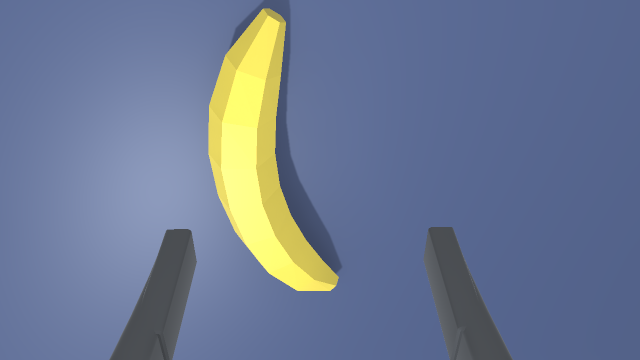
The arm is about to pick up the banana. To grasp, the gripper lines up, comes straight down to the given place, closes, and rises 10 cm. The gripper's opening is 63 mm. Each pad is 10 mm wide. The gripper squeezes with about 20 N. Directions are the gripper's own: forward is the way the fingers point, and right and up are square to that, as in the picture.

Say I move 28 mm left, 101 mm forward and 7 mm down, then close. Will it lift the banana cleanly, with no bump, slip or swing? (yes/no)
yes
